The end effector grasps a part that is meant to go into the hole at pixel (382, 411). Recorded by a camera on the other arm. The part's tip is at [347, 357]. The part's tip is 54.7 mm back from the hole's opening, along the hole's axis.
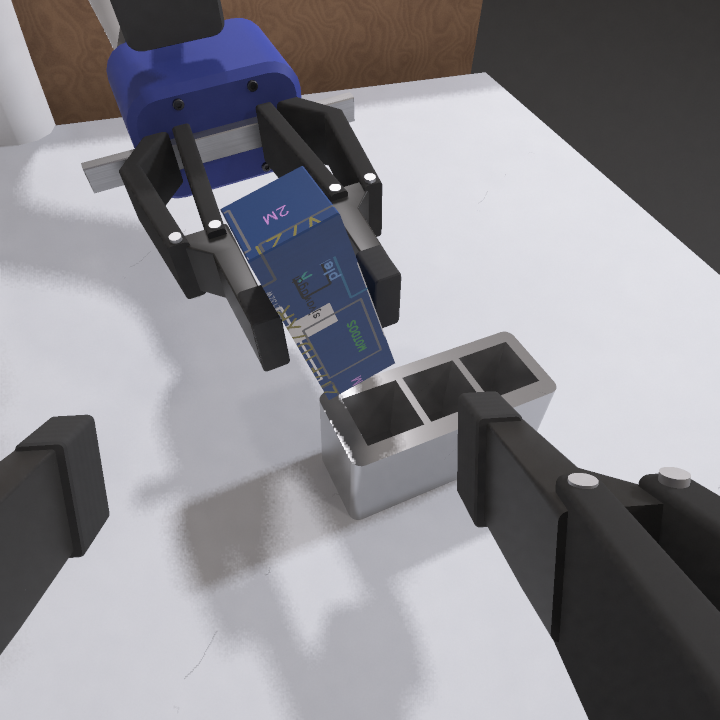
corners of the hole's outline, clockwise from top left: [341, 398], [395, 380], [424, 424], [367, 446]
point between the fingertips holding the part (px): [331, 324]
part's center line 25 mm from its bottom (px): [328, 317]
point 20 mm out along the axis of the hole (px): [384, 385]
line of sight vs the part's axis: 39°
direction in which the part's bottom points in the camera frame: [0.25, 0.56, 0.79]
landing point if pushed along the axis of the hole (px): [345, 435]
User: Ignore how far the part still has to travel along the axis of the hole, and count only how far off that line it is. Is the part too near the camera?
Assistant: Yes
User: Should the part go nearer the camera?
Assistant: No
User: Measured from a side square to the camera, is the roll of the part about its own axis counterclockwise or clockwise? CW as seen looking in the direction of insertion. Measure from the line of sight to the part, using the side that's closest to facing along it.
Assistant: counterclockwise
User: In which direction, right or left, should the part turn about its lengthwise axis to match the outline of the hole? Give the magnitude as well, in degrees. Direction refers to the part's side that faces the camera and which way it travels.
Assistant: 0°
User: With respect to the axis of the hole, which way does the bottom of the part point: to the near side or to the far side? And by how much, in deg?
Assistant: 7° to the far side
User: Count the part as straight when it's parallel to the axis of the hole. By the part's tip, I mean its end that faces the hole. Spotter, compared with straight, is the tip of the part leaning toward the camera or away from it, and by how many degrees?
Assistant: Away from the camera, 7°
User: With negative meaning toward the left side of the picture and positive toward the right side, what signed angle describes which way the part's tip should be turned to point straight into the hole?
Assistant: -16°
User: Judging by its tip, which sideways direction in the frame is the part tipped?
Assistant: Right
